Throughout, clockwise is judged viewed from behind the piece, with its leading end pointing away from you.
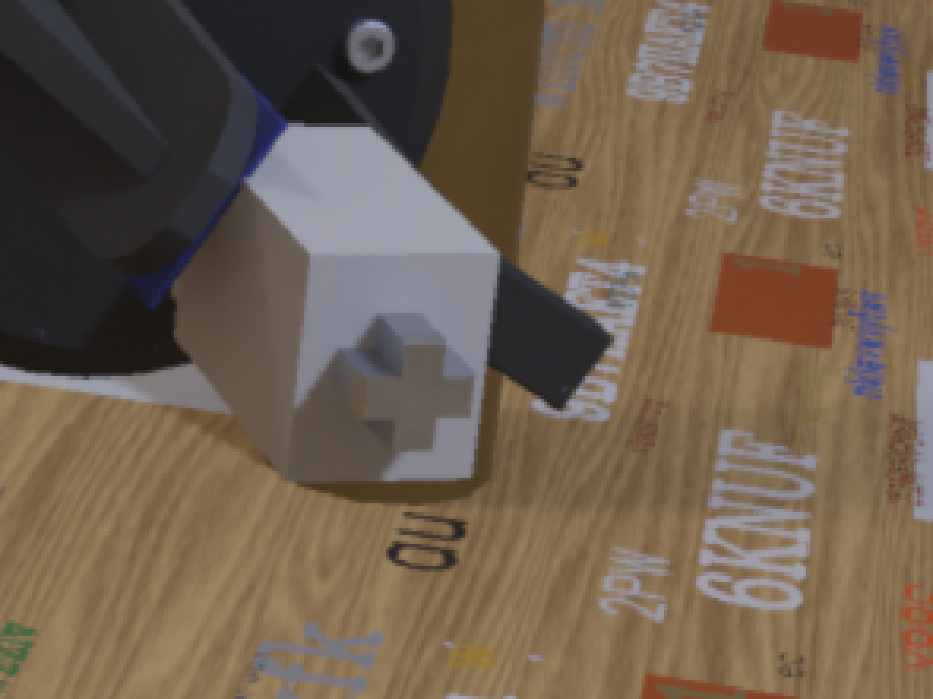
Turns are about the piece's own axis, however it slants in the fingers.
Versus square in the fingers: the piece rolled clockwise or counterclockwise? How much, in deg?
clockwise, 32 deg
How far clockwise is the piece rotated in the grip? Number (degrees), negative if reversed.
32
